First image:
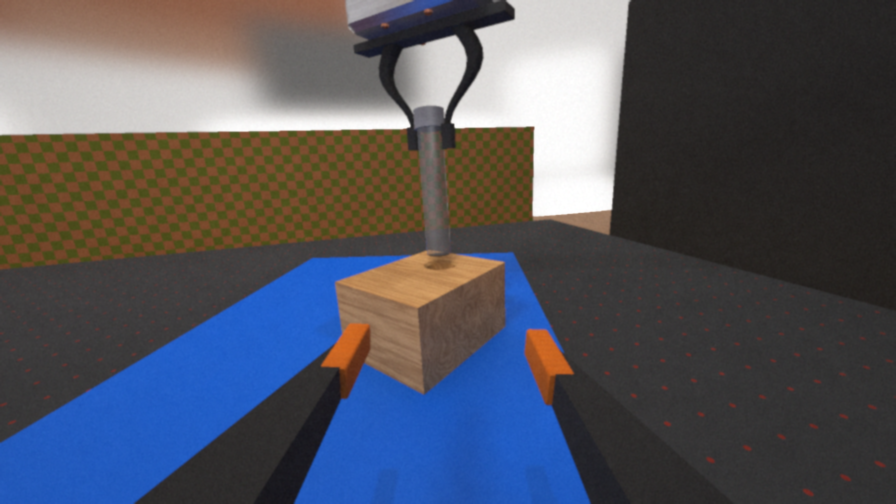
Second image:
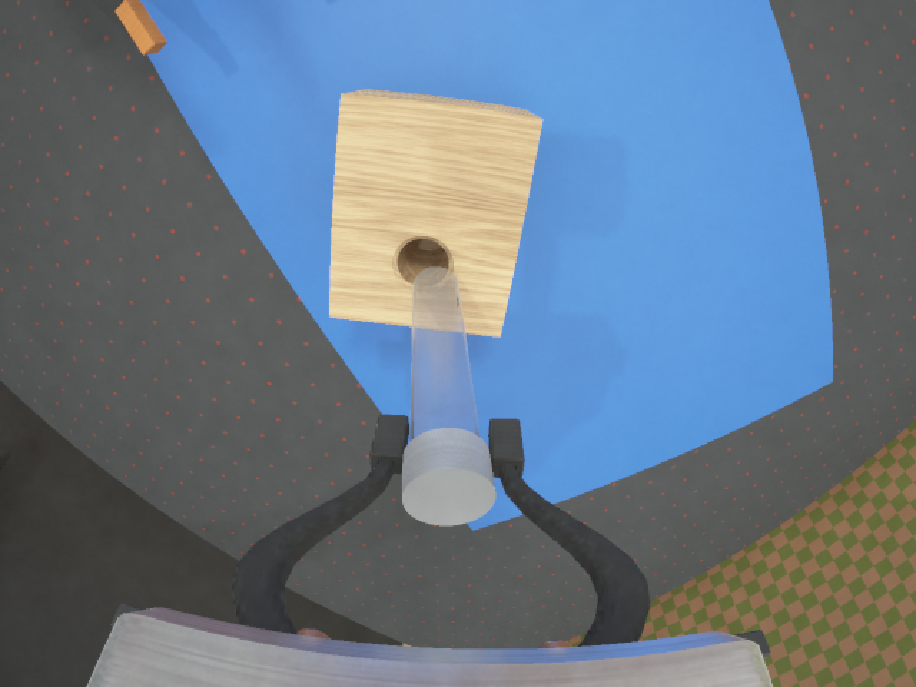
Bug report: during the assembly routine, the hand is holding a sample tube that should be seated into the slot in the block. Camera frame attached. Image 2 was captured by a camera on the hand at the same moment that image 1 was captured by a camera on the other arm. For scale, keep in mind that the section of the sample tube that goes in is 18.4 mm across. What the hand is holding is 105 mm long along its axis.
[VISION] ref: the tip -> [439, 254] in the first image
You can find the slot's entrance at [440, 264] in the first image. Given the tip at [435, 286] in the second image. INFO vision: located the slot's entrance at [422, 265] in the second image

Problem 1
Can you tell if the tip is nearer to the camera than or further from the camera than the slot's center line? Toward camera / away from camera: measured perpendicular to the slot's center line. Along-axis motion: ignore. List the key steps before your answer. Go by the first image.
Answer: The first image: tip at [439, 254], slot at [440, 264]
The second image: tip at [435, 286], slot at [422, 265]
Let g be the gap along the axis, d the offset away from the first image's camera, and s the offset to the right in the first image
s ≈ -0.8 mm
In the first image it looks 7.7 mm out along the axis: 0.96 g + 0.29 d = 7.7
In the second image it looks 6.6 mm across the axis (right is positive): 0.69 d - 0.73 s = 6.6
Solving: g = 5.4 mm, d = 8.7 mm
So: Further
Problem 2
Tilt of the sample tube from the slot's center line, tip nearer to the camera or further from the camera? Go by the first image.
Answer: Nearer
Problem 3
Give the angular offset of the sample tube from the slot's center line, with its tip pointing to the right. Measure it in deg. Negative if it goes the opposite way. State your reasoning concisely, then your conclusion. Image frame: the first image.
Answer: Tip at [439, 254]
50 mm back along its center line: [434, 188]
If it were straight, that would be at [435, 188]
The difference has a component of 1.2 px to the left
At about 1.36 px/mm, that's 1.2 / 1.36 = 0.9 mm
Its tail end leans asin(0.9 / 50) = 1° that way, so its tip points to the right
So: 1
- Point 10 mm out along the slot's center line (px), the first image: [440, 251]
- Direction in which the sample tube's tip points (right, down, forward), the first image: [0.07, 0.98, 0.16]
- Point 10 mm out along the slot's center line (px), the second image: [421, 274]
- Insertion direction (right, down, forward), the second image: [0.00, -0.51, 0.86]
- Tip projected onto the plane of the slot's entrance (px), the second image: [436, 280]
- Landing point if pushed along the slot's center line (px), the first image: [439, 261]
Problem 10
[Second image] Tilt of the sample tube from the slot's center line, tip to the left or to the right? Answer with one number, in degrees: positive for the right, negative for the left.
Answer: -4
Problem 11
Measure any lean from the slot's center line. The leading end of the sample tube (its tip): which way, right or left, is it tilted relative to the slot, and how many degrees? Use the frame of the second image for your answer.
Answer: Left, 4°
